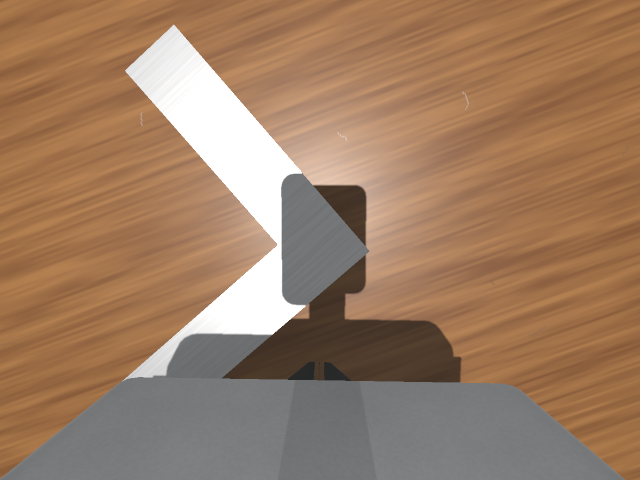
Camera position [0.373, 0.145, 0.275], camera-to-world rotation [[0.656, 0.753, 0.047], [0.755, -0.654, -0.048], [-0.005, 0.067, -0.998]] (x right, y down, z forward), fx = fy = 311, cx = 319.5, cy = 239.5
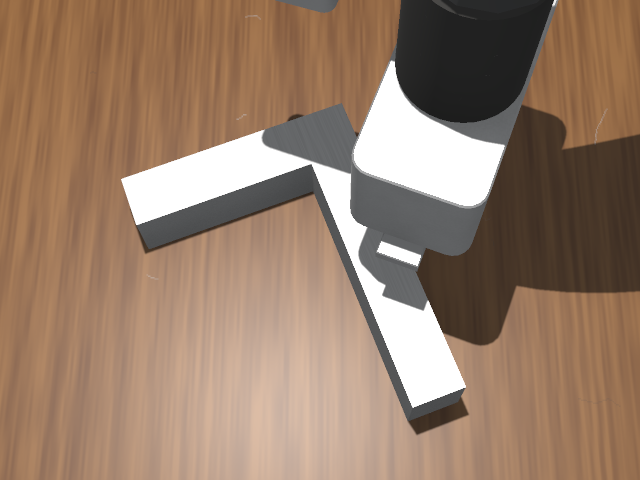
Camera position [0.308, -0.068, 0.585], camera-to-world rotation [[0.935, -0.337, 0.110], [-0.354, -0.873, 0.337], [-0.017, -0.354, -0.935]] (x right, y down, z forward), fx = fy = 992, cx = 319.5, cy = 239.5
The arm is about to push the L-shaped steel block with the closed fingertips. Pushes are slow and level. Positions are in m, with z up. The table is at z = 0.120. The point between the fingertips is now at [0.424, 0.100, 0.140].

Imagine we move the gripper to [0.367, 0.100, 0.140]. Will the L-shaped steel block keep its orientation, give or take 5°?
Yes.

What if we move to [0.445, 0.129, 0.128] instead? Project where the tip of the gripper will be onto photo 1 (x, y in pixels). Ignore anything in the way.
[394, 352]

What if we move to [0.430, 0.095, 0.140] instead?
[321, 389]
